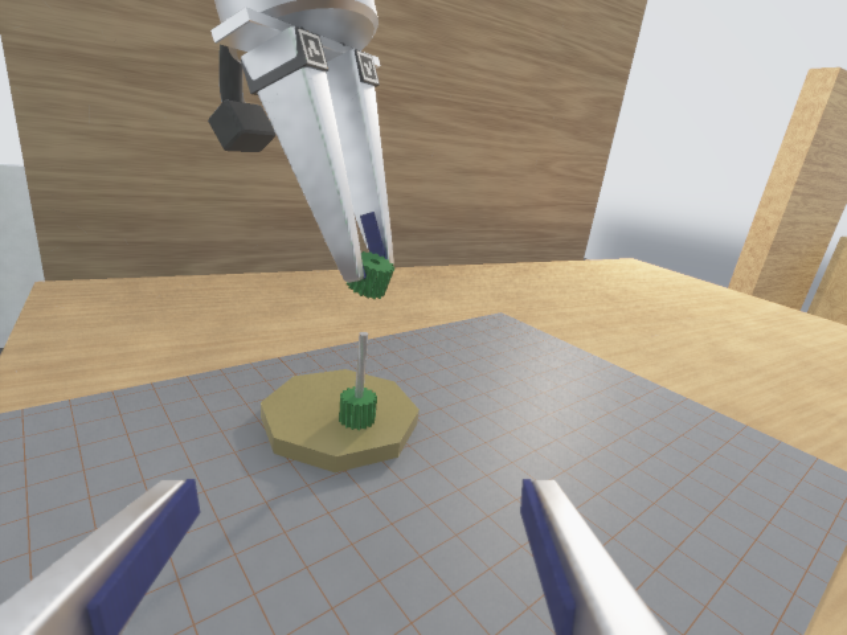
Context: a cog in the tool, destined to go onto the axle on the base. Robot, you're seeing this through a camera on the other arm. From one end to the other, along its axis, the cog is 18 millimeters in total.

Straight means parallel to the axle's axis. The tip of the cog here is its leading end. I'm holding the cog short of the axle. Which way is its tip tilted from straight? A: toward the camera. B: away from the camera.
B
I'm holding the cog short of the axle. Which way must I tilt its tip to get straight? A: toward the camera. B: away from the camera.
A
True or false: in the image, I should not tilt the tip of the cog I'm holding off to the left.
True
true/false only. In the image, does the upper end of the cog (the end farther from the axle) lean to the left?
false
